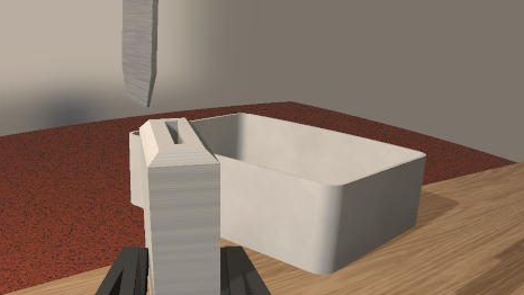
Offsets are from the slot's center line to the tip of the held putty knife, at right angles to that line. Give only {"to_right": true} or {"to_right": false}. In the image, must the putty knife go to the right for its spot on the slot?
{"to_right": true}

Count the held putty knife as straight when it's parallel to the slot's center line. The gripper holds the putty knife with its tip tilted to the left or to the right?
The tip is tilted to the left.

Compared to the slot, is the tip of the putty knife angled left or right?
Left.

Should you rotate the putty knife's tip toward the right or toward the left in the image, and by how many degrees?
Toward the right, 3°

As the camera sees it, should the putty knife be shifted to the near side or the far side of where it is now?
the near side
